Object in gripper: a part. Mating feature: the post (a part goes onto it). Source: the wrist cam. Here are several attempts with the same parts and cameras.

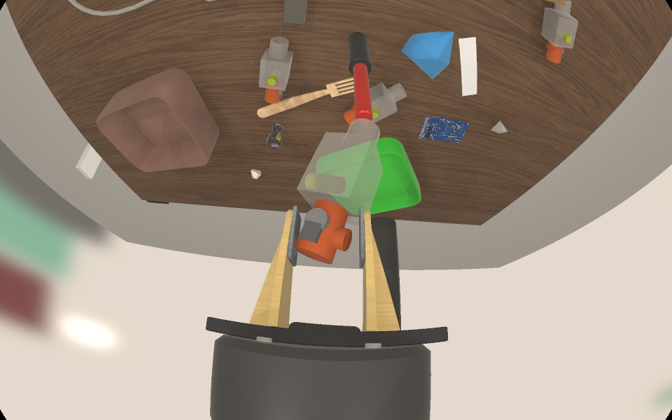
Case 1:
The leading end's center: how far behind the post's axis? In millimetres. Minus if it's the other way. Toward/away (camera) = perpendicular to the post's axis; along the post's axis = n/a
-5.2
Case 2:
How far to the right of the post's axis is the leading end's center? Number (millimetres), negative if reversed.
+0.4
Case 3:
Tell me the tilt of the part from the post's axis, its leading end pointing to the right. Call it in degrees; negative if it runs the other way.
+19
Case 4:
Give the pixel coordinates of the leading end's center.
(365, 129)
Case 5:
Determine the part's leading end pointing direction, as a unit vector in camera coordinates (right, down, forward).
[0.35, -0.86, 0.36]

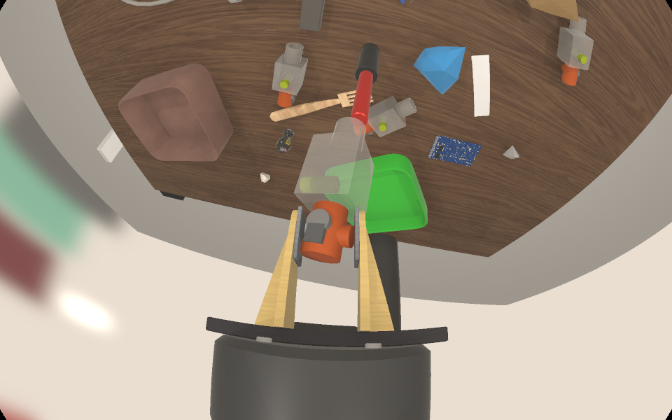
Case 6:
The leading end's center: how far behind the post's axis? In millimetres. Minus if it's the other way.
-3.6
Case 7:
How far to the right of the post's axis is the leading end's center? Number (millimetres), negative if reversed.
-4.0
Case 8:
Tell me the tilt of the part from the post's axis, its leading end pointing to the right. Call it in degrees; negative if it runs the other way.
+2
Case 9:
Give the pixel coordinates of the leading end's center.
(350, 127)
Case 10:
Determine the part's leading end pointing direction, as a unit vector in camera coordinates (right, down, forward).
[0.21, -0.89, 0.40]

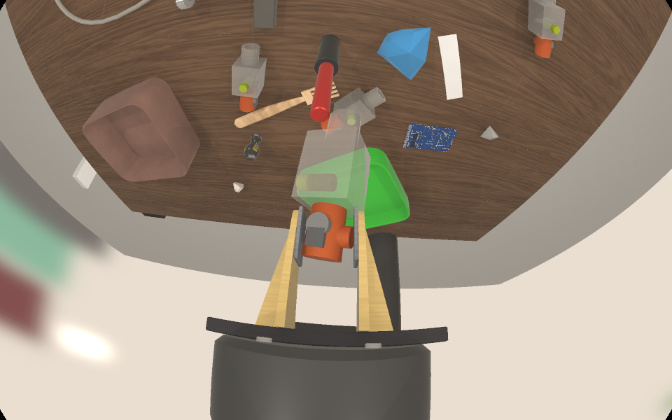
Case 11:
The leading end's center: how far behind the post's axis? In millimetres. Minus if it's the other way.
-1.6
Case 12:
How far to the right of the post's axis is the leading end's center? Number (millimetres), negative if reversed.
+14.7
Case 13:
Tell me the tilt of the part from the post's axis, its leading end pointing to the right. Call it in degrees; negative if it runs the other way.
+6
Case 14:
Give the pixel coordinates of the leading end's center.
(345, 118)
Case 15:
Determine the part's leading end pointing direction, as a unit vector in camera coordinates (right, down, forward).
[0.16, -0.95, 0.28]

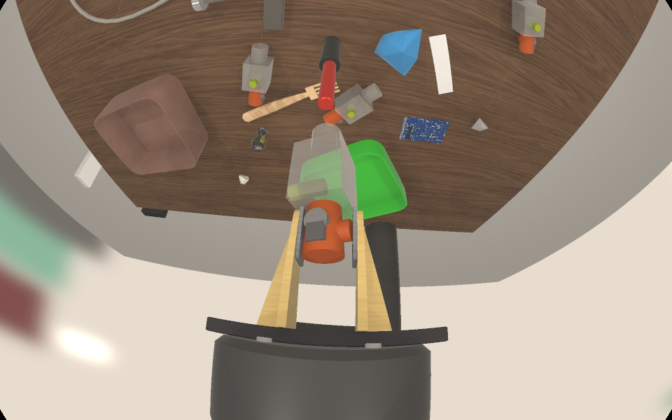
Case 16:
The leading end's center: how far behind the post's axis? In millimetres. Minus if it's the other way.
+2.7
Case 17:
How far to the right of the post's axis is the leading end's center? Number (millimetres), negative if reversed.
+2.1
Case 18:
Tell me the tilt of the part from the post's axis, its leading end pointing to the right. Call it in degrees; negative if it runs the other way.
-1
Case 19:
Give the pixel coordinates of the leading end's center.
(326, 133)
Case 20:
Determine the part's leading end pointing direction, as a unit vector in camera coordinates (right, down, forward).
[0.00, -0.86, 0.51]

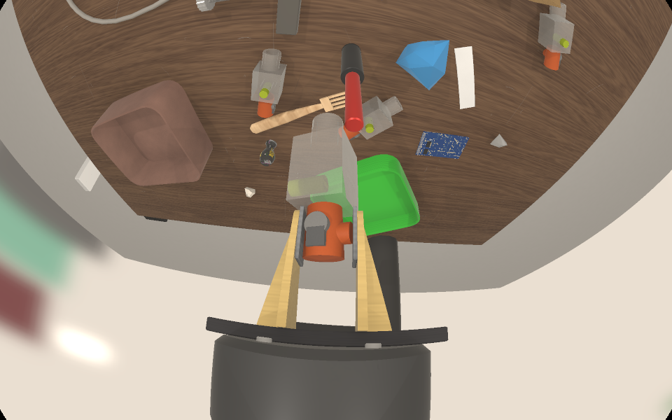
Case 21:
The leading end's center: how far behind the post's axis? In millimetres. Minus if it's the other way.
-2.9
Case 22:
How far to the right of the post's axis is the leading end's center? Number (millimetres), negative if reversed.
-15.4
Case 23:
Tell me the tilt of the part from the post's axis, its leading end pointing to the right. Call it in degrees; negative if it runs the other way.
-1
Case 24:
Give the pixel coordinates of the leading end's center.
(327, 122)
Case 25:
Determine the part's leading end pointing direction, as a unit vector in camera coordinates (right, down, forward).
[0.01, -0.93, 0.36]

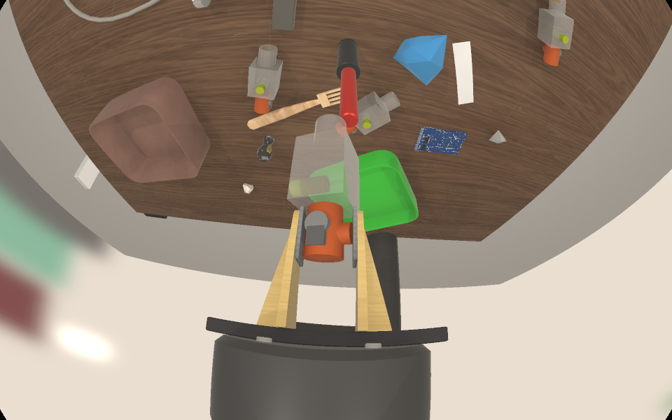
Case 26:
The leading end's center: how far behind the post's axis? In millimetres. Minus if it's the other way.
+1.0
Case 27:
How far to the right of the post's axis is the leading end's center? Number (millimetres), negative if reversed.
-10.5
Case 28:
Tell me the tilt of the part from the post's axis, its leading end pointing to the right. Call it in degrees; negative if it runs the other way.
0
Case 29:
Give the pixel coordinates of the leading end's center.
(330, 124)
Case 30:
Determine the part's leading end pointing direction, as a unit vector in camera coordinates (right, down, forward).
[0.04, -0.92, 0.38]

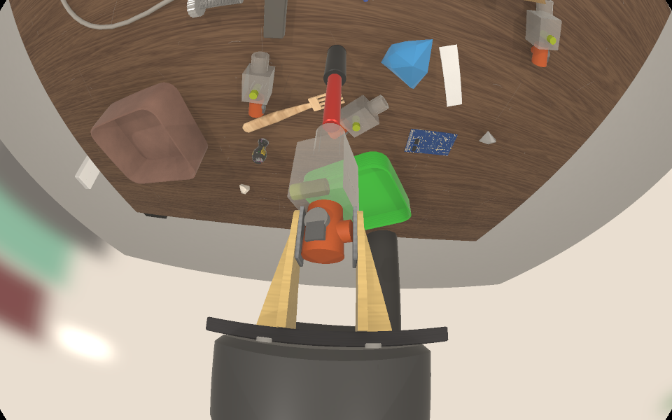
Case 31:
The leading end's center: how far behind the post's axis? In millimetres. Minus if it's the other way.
0.0
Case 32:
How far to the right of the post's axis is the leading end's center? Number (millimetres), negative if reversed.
0.0
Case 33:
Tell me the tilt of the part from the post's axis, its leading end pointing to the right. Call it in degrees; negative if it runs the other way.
0
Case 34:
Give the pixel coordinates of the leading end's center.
(330, 133)
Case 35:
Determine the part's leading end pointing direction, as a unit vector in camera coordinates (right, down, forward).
[0.03, -0.86, 0.51]

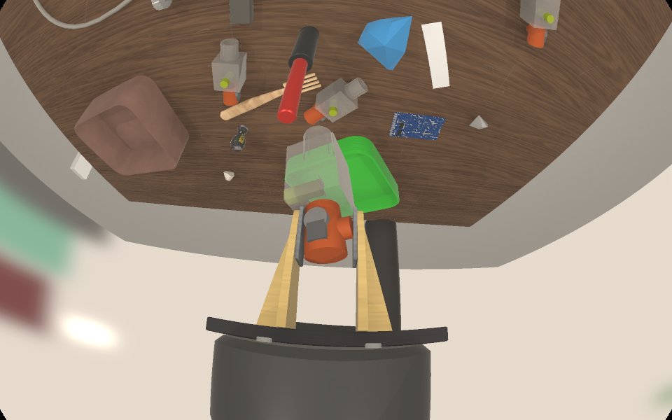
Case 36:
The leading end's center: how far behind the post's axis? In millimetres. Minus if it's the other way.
+10.7
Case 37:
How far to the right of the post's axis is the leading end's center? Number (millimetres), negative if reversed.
+20.5
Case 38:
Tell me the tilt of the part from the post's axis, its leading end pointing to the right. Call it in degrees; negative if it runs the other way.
-5
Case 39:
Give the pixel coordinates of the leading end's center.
(317, 136)
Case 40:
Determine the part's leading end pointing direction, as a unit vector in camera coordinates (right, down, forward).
[-0.09, -0.83, 0.54]
